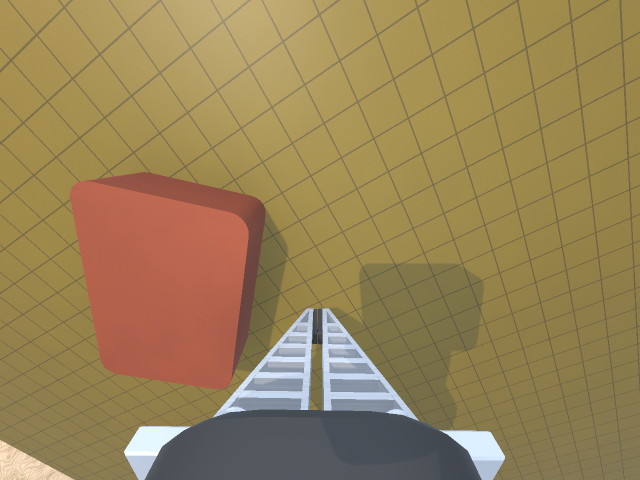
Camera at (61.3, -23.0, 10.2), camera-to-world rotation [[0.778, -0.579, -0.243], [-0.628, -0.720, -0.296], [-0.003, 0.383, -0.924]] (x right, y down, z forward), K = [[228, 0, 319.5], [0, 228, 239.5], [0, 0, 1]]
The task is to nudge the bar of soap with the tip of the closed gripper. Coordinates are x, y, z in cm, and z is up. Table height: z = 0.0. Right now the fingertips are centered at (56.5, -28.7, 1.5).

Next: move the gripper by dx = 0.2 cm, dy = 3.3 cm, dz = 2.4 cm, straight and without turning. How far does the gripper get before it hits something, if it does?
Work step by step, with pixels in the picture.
Path of the gripper's tip: (317, 313) to (260, 298)
Height above the table: 1.5 cm to 3.9 cm
Nothing is in the way.
Answer: All the way

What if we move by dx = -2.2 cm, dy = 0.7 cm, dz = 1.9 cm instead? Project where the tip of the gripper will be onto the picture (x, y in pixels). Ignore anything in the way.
(266, 359)

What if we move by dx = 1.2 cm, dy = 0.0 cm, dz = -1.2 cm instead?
(336, 285)
